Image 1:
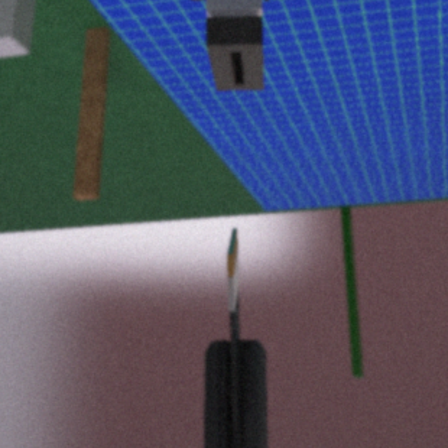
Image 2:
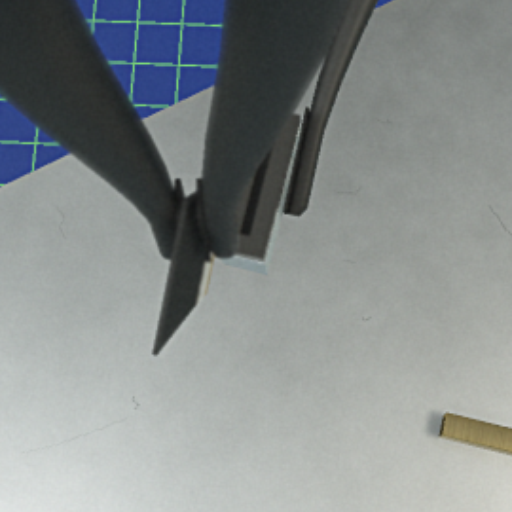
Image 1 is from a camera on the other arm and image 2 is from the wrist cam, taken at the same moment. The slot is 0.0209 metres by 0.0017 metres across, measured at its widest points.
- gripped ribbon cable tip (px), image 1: (232, 239)
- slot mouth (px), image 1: (237, 69)
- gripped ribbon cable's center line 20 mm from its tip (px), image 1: (235, 347)
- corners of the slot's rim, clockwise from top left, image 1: (230, 52), (240, 52), (244, 85), (235, 85)
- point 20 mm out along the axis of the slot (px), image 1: (239, 181)
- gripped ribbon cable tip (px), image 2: (216, 232)
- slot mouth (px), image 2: (258, 181)
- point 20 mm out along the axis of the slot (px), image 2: (254, 155)
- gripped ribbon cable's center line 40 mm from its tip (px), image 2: (170, 277)
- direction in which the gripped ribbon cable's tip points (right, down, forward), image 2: [0.15, -0.19, 0.97]
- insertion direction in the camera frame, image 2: [0.08, 0.12, 0.99]
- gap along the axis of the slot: 28.5 mm
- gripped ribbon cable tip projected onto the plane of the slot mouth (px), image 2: (228, 258)
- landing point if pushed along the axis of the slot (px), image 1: (231, 92)
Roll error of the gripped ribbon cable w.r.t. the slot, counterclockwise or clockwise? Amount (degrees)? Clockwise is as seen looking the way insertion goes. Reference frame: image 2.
counterclockwise, 1 degree
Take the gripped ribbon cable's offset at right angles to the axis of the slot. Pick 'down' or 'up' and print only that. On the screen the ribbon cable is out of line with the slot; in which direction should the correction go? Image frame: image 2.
up
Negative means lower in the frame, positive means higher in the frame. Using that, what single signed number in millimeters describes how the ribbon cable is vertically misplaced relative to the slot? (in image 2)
-14.7 mm
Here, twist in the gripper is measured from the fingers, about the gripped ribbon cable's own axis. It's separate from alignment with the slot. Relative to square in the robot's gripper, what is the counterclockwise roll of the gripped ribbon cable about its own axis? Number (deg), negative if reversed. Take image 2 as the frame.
-14
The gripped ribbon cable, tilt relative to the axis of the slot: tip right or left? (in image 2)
right
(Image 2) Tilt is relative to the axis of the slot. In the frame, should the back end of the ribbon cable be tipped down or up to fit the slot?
up
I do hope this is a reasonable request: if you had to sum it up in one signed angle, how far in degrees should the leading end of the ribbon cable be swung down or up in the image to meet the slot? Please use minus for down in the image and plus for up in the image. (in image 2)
-18°
